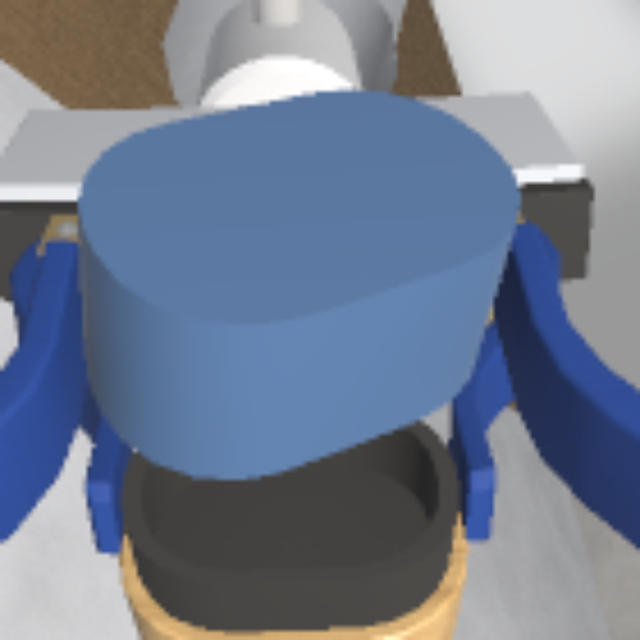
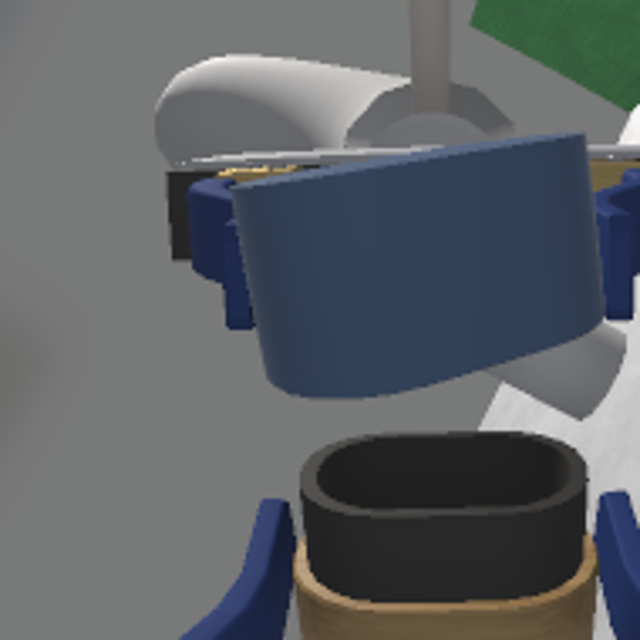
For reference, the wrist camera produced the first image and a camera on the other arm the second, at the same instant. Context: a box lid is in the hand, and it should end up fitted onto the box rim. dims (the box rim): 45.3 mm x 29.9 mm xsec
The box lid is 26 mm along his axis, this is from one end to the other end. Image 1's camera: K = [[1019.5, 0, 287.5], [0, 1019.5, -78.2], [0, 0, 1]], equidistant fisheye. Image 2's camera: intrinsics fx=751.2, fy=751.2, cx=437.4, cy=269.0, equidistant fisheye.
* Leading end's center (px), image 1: [286, 349]
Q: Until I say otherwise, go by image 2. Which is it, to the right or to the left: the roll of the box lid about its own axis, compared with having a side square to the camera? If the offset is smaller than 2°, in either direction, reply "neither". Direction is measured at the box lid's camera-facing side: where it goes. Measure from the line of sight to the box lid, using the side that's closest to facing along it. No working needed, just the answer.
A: Right
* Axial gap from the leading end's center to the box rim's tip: 23.0 mm
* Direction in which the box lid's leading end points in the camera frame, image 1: [-0.09, 0.91, 0.40]
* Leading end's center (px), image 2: [438, 339]
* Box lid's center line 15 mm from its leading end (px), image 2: [422, 234]
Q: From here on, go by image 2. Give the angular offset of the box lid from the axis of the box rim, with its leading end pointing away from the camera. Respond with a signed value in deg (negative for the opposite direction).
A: 0.0
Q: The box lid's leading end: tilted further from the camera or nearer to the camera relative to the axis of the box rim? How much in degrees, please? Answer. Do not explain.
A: 0.0°
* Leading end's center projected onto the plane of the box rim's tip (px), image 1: [291, 456]
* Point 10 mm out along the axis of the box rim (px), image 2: [442, 410]
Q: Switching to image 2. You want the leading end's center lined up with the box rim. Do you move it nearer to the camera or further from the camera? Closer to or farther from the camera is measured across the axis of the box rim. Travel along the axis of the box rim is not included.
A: Further
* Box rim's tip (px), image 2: [443, 469]
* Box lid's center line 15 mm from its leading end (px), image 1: [297, 262]
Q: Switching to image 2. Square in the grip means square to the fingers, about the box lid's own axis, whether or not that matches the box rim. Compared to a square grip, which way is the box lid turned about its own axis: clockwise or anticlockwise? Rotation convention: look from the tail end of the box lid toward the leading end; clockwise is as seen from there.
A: Anticlockwise
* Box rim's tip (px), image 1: [289, 488]
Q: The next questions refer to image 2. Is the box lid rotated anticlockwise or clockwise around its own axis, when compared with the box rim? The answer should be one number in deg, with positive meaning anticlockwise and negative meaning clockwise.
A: 26.1
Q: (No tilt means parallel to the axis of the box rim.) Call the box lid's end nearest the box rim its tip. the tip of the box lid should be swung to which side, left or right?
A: left
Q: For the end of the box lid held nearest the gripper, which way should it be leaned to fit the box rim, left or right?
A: right
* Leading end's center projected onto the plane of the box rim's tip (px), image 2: [441, 485]
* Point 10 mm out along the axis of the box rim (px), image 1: [287, 445]
